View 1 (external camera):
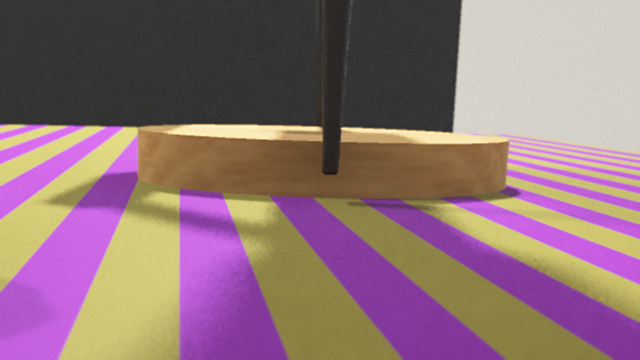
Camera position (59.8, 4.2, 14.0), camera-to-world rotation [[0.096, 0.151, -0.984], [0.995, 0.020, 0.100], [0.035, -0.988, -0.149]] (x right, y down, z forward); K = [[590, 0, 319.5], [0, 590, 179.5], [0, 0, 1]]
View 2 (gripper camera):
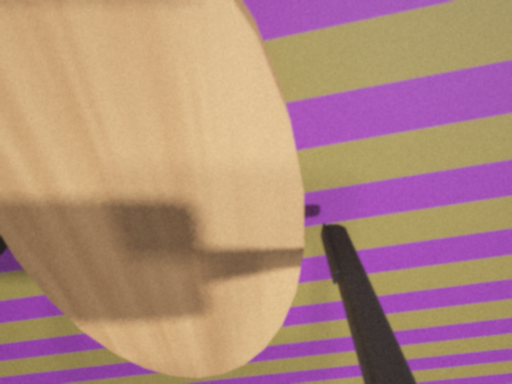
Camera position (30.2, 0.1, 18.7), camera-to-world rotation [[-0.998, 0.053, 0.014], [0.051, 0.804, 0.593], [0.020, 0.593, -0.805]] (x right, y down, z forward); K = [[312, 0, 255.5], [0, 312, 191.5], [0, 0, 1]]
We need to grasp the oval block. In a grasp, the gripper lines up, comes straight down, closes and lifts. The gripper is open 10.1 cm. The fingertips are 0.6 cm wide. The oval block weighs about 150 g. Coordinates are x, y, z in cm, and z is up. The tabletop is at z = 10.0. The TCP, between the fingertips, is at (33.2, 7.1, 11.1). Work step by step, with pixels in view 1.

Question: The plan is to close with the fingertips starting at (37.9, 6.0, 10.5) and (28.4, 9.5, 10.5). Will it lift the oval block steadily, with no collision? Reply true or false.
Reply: Open fingertips: (307, 185) and (359, 158)
Their height above the table: 0.5 cm
Way in: clear.
The fingers overlap it by 1.7 cm from their tips.
Width at the pads: 9.1 cm
Once gripped, the pads press on it about 10° from head-on.
Weight: about 150 g
Center of mass: (325, 157), 0.6 cm horizontally from the middle of where it's gripped
The pads can hold that.
Answer: true
